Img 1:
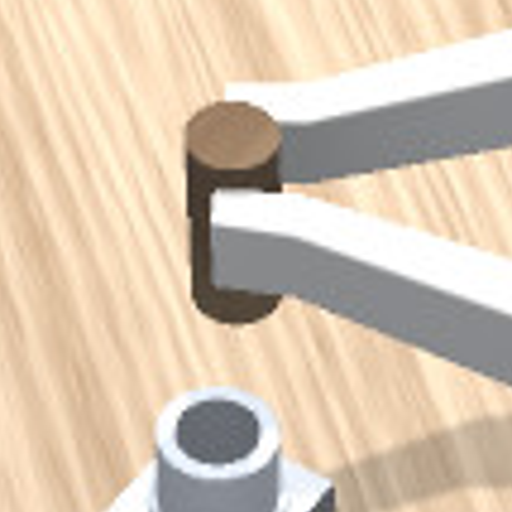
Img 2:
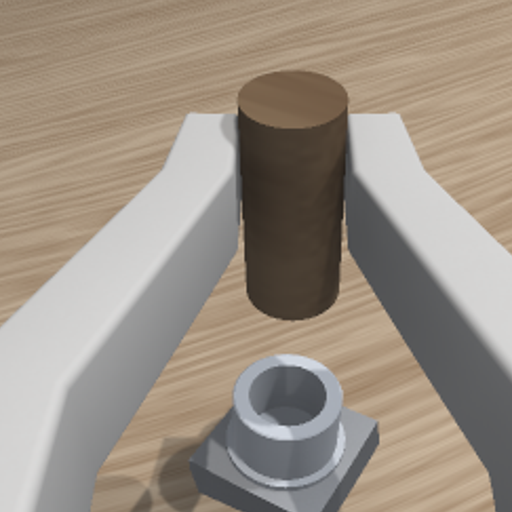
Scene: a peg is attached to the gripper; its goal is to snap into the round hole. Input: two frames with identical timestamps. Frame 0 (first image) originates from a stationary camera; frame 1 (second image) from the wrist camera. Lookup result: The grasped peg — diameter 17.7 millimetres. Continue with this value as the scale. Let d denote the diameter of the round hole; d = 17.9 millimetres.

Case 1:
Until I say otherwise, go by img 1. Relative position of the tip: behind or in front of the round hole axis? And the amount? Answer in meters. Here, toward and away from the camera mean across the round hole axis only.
0.0005 m in front

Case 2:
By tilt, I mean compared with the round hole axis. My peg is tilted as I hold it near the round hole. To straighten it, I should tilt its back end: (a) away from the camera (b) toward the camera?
a

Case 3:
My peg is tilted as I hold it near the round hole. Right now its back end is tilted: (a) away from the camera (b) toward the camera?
b

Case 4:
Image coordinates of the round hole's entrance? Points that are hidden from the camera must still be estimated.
[217, 431]

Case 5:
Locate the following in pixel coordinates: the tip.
[237, 290]

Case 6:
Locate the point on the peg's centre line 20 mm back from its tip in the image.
[235, 219]

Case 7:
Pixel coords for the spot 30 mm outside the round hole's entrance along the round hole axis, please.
[217, 331]

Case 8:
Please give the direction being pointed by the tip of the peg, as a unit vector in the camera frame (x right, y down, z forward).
[-0.08, 0.63, 0.77]

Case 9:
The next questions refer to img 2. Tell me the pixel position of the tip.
[292, 286]

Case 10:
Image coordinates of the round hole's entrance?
[287, 394]

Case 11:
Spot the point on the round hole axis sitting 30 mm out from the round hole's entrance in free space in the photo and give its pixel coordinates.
[291, 312]

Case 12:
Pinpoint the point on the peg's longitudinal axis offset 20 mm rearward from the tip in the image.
[292, 207]

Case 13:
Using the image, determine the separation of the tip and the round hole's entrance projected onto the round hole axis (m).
0.0419

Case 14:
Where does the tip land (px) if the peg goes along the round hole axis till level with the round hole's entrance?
[287, 408]

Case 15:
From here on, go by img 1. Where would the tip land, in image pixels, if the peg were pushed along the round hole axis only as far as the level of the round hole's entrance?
[237, 433]
